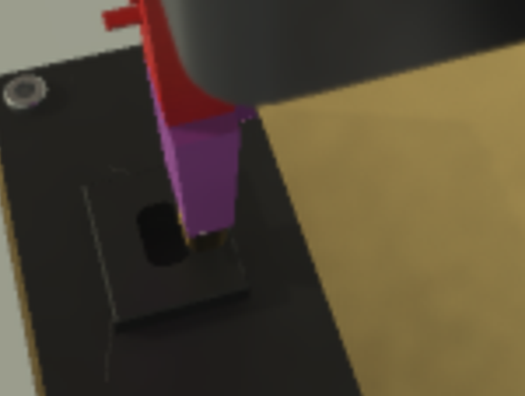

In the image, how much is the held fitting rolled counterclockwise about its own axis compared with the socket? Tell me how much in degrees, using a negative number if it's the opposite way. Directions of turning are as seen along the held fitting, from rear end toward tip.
0
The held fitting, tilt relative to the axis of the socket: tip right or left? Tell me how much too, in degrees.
1° right
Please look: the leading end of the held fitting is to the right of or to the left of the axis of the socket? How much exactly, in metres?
0.0052 m right
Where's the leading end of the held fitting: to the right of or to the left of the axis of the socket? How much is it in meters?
0.0052 m right
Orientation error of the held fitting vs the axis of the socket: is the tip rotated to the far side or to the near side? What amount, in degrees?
1° to the far side
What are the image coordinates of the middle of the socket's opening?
(163, 233)
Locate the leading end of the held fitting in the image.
(201, 222)
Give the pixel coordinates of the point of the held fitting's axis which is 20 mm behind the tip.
(194, 135)
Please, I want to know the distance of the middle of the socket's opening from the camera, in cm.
18.2 cm
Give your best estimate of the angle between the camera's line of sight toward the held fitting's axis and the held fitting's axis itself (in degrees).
32
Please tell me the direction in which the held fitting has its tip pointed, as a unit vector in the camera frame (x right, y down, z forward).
[0.00, 0.68, 0.73]
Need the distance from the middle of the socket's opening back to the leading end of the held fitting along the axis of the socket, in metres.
0.0026
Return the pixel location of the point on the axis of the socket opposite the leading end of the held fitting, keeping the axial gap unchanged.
(162, 223)
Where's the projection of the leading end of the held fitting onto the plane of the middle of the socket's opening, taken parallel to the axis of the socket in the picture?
(201, 232)
